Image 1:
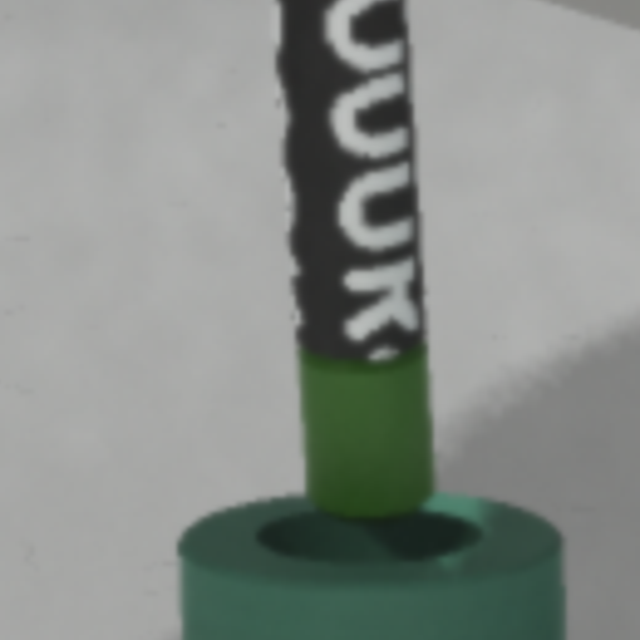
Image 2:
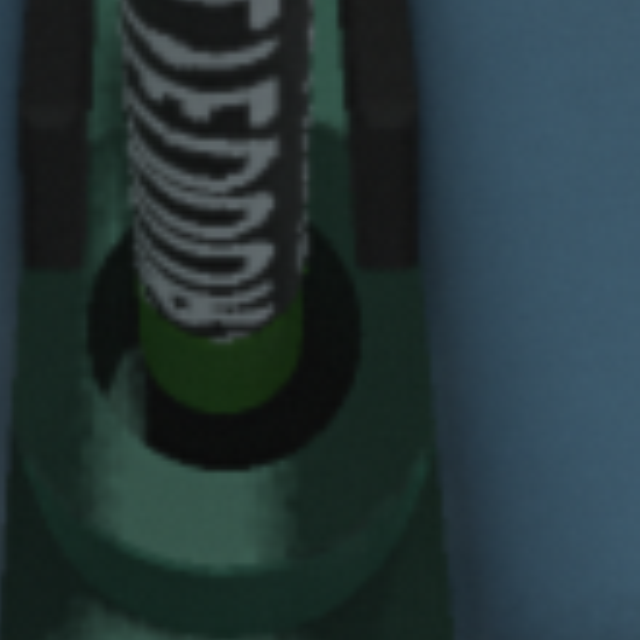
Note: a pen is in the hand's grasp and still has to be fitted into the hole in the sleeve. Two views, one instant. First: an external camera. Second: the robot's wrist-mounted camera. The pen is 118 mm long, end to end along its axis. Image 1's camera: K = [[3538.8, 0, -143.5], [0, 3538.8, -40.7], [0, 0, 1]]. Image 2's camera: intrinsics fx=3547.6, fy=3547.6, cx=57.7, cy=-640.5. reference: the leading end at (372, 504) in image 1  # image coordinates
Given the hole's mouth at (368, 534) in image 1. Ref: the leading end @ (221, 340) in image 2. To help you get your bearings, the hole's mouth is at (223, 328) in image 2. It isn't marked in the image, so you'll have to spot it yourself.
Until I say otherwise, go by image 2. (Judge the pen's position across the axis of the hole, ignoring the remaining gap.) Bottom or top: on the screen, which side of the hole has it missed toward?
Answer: bottom
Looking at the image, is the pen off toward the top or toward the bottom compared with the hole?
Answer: It's off toward the bottom of the image.
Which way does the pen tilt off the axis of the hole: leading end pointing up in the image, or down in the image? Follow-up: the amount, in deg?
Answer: Down, 10°
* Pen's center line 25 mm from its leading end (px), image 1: (348, 142)
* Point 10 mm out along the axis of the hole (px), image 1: (363, 383)
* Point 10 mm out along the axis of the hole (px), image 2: (223, 294)
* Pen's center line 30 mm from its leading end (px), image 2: (217, 111)
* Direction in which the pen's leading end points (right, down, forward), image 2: [0.04, 0.58, 0.82]
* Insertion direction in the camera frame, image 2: [0.05, 0.42, 0.90]
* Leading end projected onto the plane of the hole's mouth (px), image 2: (221, 346)
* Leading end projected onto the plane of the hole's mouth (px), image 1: (373, 531)
